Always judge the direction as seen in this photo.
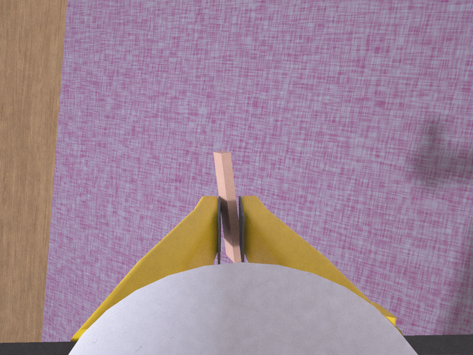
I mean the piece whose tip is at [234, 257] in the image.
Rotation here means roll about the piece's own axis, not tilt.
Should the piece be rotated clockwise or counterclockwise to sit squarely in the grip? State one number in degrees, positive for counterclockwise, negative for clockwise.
-18

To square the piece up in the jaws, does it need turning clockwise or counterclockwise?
clockwise

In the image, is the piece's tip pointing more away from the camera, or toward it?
away
